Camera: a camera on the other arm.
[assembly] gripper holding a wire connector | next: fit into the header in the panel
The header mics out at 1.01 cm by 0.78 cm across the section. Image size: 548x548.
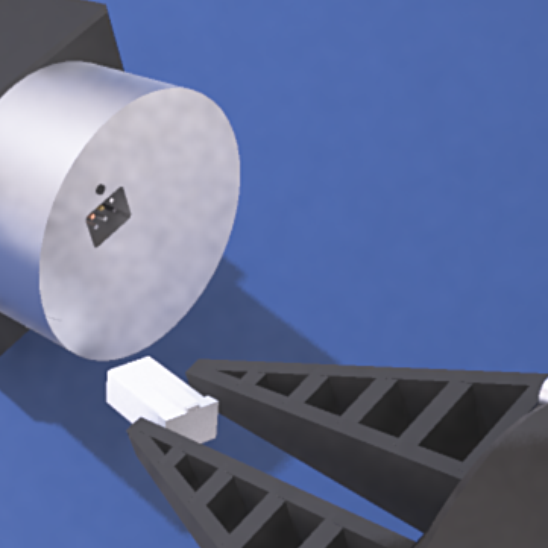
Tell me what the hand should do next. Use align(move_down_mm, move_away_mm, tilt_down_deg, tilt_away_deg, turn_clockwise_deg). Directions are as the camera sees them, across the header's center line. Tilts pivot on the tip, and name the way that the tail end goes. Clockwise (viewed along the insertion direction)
align(-25.4, -19.5, -7, 8, -20)

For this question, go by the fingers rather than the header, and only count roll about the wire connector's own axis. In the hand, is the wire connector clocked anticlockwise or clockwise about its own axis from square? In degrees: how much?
20° clockwise

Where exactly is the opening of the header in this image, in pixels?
x=108, y=217

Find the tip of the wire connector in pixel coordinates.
x=127, y=379

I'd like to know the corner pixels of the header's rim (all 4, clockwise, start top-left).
x=84, y=218, x=122, y=184, x=132, y=216, x=95, y=249

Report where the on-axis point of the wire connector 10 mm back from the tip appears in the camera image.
x=161, y=406

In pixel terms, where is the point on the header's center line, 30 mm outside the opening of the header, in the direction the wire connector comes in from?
x=249, y=274

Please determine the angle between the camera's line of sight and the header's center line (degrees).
52

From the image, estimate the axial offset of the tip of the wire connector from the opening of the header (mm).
5.8

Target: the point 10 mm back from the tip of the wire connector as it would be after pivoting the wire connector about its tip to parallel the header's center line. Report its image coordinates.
x=169, y=402

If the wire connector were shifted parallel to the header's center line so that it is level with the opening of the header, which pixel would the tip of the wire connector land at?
x=105, y=366
